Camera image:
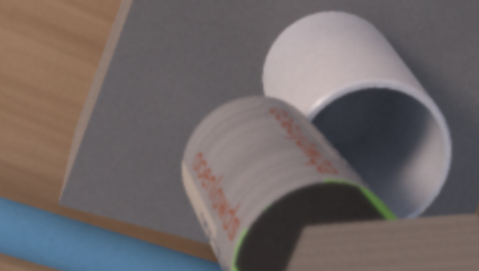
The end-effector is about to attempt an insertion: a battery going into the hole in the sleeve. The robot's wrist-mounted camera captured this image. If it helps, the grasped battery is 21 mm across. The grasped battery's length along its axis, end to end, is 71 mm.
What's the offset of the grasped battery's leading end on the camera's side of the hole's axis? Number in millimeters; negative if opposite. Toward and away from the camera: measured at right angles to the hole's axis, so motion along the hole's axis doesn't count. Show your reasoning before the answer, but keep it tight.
Leading end at (251, 161), hole at (371, 159)
Gap along the axis ≈ 1.6 mm
Pushed straight in, it lands at (250, 157)
Its miss has a component of 44.5 px closer to the camera
Scale that way ≈ 5.95 px/mm
Offset = 44.5 / 5.95 = 7.5 mm
=> 7.5
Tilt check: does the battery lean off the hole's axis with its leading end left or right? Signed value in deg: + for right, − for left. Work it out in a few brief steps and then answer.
Leading end at (251, 161)
20 mm back along its center line: (287, 215)
If it were straight, that would be at (264, 220)
The difference has a component of 23.5 px right
At about 7.68 px/mm, that's 23.5 / 7.68 = 3.1 mm
Its tail end leans asin(3.1 / 20) = 9° that way, so its leading end points left
=> -9
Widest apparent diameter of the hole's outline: 152 px
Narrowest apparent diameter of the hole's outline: 137 px
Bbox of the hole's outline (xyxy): [296, 87, 445, 228]
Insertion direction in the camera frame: [-0.22, -0.24, 0.95]
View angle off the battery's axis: 25°
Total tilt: 9°
